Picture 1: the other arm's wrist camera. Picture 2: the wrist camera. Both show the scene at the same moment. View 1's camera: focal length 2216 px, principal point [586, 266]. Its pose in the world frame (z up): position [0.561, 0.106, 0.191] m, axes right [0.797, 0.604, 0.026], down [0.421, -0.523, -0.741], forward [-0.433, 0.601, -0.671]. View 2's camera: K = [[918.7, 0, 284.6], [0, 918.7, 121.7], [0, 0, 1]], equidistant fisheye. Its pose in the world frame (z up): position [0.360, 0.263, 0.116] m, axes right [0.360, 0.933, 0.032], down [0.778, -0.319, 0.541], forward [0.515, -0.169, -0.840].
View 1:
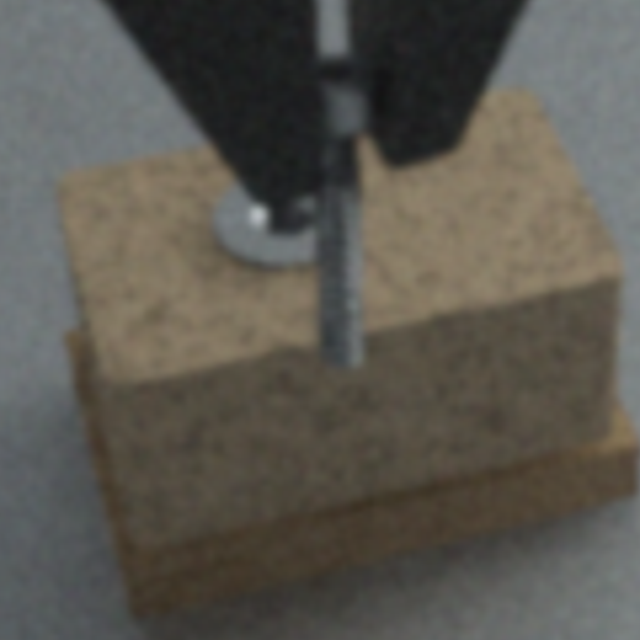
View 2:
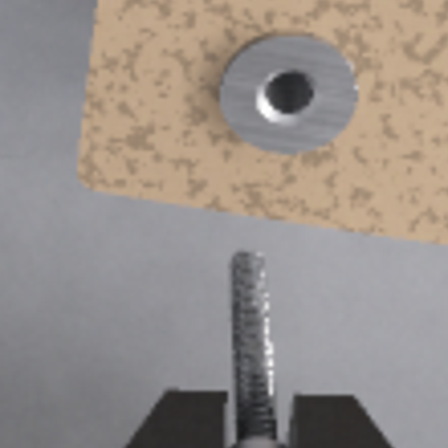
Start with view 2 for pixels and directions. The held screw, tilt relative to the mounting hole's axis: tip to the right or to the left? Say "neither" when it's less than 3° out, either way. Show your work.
Tip at [247, 261]
30 mm back along its center line: [256, 433]
If it were straight, that would be at [247, 433]
The difference has a component of 8.8 px to the right
At about 8.74 px/mm, that's 8.8 / 8.74 = 1.0 mm
Its rear end leans asin(1.0 / 30) = 2° that way, so its tip points to the left
Answer: neither
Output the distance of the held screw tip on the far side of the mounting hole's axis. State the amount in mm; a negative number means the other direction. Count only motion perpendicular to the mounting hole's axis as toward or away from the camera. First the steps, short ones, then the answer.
View 2: tip at [247, 261], mounting hole at [289, 97]
View 1: tip at [341, 354], mounting hole at [286, 214]
Let g be the gap along the axis, d the offset away from view 2's camera, and s the offset to the right in view 2
s ≈ -6.1 mm
In view 2 it looks 22.3 mm out along the axis: 0.52 g + 0.85 d + 0.04 s = 22.3
In view 1 it looks -15.7 mm out along the axis: 0.76 g - 0.6 d + 0.26 s = -15.7
Solving: g = 1.6 mm, d = 25.5 mm
Answer: +25.5
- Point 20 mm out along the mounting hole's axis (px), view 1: [275, 80]
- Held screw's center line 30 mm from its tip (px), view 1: [336, 139]
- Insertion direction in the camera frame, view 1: [-0.03, 0.74, 0.67]
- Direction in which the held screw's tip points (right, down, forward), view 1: [-0.06, 0.75, 0.66]
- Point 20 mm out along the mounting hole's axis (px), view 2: [295, 195]
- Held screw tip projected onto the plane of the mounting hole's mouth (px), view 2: [247, 255]
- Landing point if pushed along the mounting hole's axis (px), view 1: [341, 364]
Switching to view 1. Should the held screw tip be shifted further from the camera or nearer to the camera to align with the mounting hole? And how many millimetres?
Further, 25.8 mm
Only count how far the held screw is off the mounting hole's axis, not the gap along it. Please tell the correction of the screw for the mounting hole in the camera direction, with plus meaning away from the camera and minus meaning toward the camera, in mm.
+25.8 mm
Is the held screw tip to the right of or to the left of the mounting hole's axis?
Right
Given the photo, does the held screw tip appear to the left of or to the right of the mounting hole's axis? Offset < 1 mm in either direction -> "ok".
Right
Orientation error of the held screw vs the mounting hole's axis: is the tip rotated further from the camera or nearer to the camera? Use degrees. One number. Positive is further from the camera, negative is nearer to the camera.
-1
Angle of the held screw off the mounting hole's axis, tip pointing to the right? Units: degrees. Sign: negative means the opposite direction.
-2
